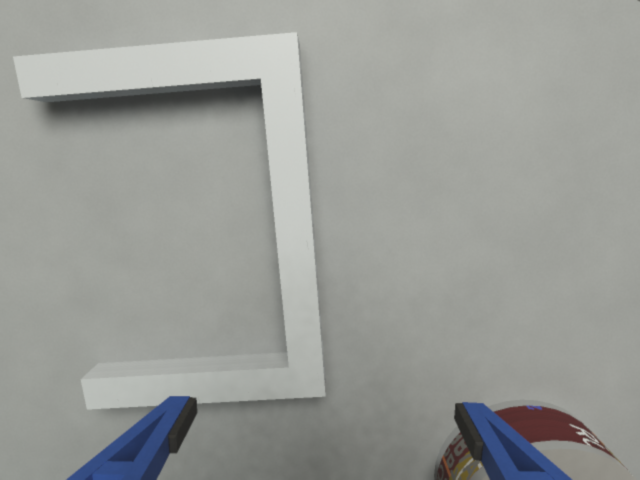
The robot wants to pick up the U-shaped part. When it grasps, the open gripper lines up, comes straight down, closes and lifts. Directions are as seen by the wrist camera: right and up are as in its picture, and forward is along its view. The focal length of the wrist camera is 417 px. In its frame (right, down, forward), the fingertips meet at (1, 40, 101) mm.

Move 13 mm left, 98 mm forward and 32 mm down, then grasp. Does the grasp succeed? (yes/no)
no
